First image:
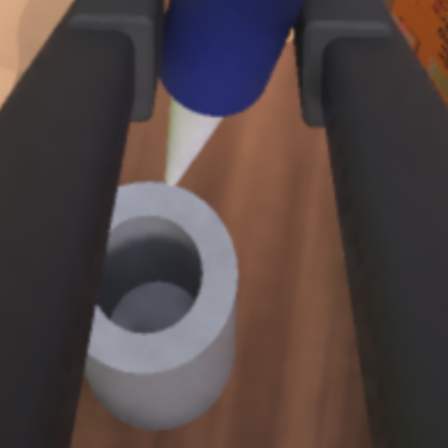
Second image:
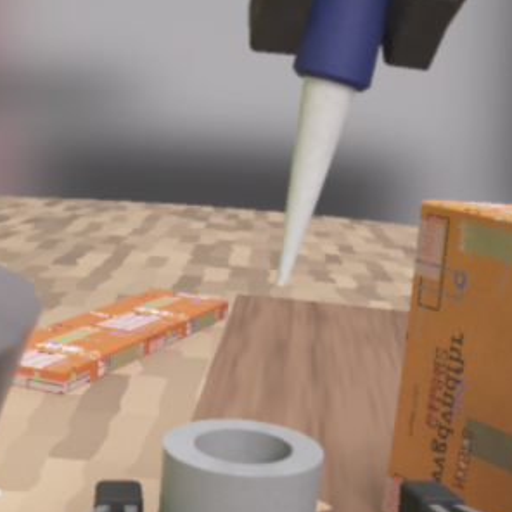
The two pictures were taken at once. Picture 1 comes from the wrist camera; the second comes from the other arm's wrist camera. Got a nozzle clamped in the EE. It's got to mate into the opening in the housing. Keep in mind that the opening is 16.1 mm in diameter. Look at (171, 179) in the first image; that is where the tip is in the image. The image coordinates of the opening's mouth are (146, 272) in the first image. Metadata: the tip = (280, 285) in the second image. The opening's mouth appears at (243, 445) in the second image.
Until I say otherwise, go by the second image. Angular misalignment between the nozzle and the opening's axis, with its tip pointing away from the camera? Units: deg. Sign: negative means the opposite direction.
-2
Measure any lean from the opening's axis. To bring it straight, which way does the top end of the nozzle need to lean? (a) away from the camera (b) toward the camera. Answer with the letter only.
b
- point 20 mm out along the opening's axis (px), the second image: (253, 324)
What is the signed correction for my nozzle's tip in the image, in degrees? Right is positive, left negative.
9°
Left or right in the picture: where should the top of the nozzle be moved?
Left
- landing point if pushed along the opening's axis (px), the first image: (177, 244)
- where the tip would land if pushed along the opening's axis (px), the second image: (266, 438)
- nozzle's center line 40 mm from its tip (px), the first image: (223, 33)
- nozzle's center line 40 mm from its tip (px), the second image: (340, 38)
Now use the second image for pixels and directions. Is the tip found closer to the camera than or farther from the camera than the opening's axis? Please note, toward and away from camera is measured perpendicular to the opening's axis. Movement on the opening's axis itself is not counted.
farther
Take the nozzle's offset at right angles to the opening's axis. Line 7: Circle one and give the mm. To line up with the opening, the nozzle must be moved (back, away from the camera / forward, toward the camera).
Forward, toward the camera, 4.6 mm
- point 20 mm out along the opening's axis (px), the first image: (138, 225)
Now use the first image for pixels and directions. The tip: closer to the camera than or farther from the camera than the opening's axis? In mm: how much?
farther, 3.1 mm
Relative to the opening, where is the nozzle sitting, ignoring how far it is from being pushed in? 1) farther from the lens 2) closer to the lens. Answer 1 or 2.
1
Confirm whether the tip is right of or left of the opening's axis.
right
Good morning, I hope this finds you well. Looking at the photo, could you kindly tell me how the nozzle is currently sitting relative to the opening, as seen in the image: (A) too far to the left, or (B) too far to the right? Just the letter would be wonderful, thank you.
B
